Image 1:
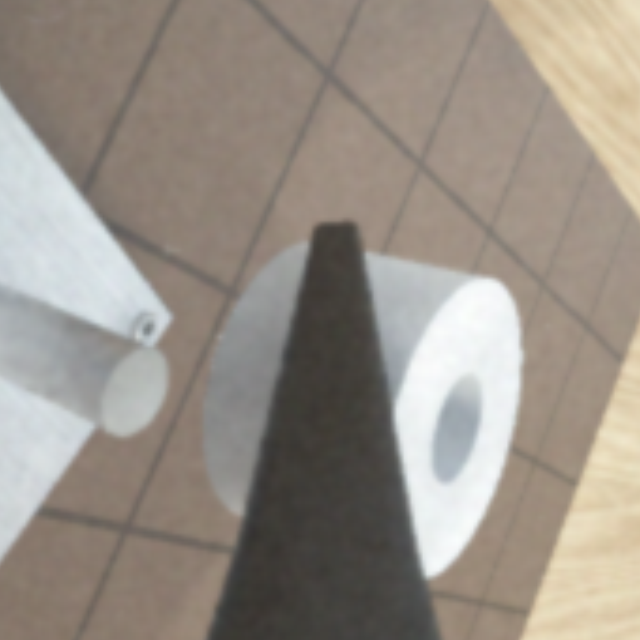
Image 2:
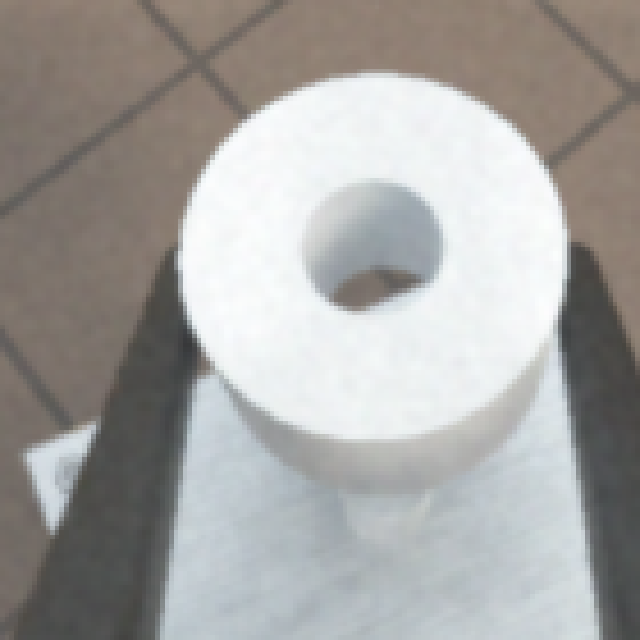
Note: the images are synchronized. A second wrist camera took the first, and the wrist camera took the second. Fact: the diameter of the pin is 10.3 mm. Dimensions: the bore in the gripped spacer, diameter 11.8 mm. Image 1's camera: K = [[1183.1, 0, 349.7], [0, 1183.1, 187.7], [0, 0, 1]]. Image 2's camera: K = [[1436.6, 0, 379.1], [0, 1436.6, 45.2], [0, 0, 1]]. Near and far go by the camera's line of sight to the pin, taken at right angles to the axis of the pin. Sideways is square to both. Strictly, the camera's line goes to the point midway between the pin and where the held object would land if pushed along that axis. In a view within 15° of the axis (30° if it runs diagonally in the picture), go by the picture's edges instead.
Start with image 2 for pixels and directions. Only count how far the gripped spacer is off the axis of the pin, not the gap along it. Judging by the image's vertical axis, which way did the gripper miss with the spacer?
Up
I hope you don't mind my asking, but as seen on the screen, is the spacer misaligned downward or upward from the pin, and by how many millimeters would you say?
Upward, 10.3 mm
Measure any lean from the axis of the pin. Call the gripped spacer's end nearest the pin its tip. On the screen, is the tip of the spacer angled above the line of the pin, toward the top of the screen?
No
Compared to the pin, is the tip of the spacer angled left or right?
Right.
